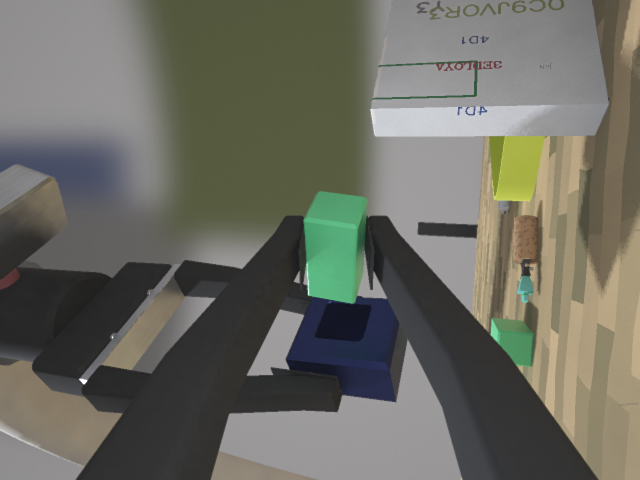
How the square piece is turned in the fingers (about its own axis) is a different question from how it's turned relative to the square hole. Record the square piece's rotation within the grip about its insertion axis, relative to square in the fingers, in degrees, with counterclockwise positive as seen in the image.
-14°
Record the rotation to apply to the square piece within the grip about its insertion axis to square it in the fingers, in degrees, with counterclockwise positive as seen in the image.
+14°
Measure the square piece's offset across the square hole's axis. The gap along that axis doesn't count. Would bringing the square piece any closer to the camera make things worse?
Yes
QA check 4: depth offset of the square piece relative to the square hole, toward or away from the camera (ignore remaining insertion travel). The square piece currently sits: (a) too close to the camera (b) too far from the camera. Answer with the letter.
a
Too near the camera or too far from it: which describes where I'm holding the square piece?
Too near the camera.
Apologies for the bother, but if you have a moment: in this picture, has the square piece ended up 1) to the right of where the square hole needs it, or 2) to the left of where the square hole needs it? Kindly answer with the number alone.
1
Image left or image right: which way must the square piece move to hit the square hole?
Image left
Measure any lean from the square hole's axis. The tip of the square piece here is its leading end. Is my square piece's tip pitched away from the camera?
Yes.
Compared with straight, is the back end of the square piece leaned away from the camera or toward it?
Toward the camera
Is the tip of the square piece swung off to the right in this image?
No.
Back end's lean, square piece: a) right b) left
a
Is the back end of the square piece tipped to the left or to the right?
right
